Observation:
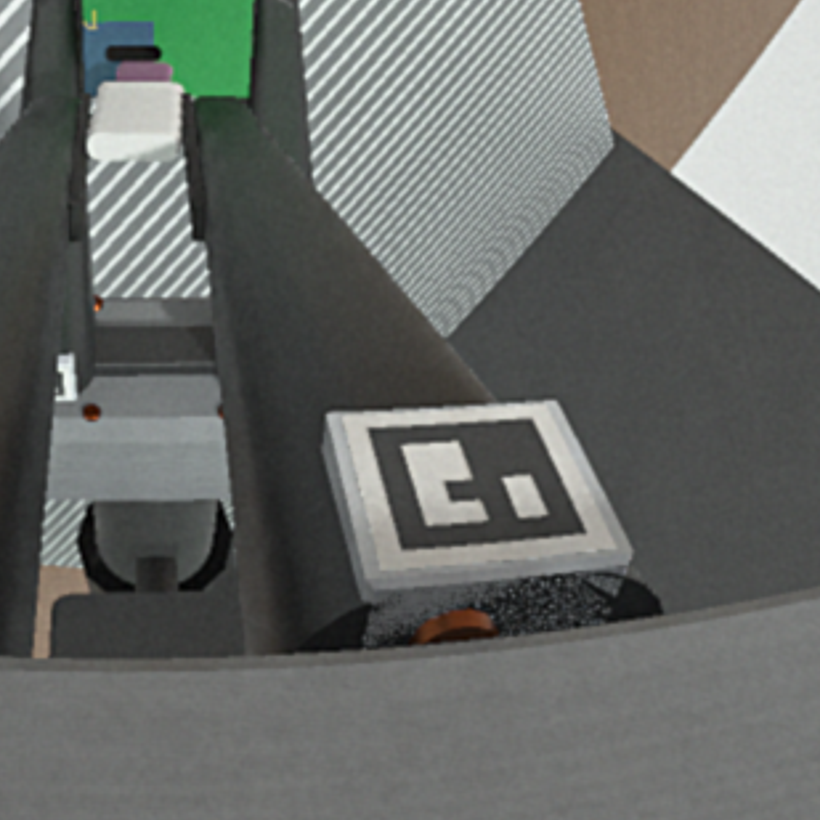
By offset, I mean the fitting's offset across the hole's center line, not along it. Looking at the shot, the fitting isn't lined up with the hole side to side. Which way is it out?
Right
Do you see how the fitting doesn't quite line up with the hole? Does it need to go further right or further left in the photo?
It needs to go further left.
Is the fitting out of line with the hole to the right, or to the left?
right
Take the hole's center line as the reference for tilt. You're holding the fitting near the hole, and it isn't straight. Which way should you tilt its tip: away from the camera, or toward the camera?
toward
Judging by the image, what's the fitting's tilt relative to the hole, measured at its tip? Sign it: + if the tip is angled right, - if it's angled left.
3°
